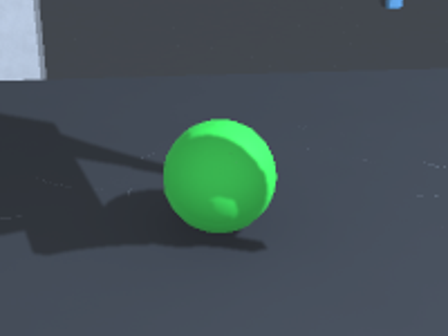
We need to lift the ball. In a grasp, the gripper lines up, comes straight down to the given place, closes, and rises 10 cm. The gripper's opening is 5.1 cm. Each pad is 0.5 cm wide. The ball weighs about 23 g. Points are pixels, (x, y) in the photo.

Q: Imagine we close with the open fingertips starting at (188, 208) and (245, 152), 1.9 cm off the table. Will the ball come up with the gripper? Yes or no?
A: Yes
